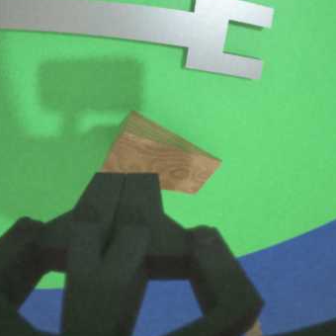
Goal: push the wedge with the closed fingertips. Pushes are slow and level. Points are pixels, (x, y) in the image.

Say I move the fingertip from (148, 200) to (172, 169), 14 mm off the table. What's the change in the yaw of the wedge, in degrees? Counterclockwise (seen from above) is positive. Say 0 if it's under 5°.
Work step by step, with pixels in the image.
In the image, it goes mostly up.
The center of mass is at (152, 156).
The push's line passes right of the center of mass.
Pushing up, right of the center of mass, turns it counterclockwise.
Answer: 30
